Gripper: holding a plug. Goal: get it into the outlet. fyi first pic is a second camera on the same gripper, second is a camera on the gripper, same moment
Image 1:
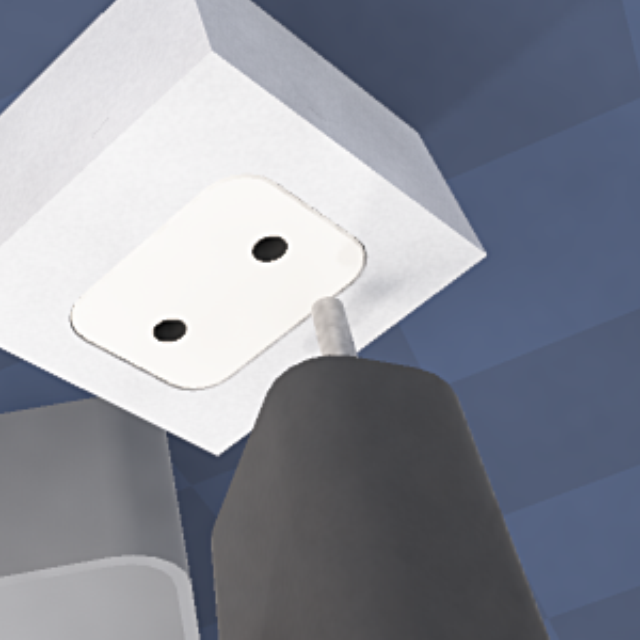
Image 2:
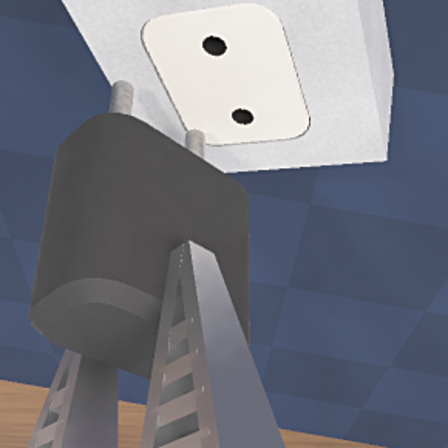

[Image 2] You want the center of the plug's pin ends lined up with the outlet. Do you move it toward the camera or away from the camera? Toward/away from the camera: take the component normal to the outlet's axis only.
Toward

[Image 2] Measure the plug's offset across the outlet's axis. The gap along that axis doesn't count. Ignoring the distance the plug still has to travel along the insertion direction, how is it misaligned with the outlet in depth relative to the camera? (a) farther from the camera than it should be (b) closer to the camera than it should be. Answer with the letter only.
a

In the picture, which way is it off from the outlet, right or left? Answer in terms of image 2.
left

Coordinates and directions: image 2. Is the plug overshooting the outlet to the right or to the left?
left

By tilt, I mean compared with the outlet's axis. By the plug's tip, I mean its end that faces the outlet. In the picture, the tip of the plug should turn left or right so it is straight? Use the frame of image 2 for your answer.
right

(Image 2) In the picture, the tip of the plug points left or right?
left

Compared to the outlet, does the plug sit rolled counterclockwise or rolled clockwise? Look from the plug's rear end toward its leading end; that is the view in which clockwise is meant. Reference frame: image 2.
Counterclockwise

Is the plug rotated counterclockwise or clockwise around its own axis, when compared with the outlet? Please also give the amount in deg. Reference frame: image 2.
Counterclockwise, 29°

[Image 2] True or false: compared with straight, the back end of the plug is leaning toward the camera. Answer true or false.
true

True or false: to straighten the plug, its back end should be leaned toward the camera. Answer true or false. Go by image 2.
false
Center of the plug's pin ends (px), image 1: (305, 360)
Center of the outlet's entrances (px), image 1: (218, 290)
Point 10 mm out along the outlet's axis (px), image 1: (233, 351)
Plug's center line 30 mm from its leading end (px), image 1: (349, 566)
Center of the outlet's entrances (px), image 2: (229, 83)
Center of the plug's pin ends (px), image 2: (160, 111)
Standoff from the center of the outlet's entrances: 0.51 cm
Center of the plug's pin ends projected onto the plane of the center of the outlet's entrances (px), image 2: (165, 94)
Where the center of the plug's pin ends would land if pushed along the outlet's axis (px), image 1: (295, 330)

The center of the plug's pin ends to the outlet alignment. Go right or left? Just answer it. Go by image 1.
Left

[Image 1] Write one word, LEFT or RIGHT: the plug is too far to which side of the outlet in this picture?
RIGHT

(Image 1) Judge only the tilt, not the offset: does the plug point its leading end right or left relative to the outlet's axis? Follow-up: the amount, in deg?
Right, 5°

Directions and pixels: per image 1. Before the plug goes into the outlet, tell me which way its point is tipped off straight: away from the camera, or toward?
Away

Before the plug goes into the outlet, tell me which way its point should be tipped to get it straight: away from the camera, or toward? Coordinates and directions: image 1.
Toward
